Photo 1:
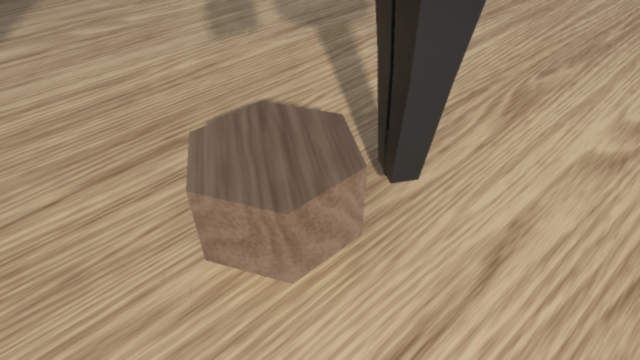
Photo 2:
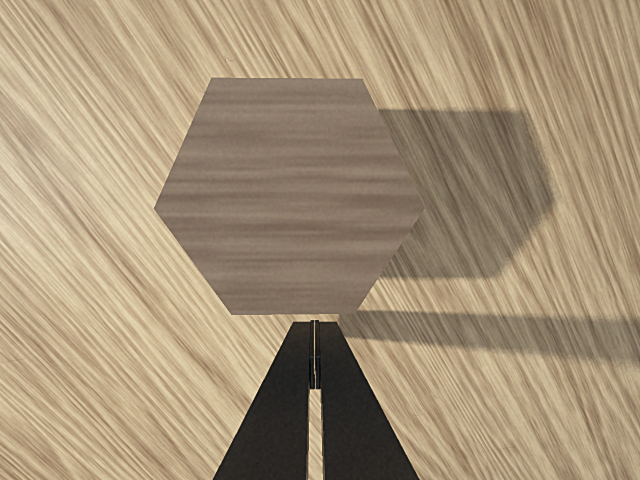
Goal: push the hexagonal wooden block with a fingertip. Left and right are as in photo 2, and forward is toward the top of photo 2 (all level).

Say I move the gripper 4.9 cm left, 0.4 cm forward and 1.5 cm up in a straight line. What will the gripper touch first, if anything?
Nothing
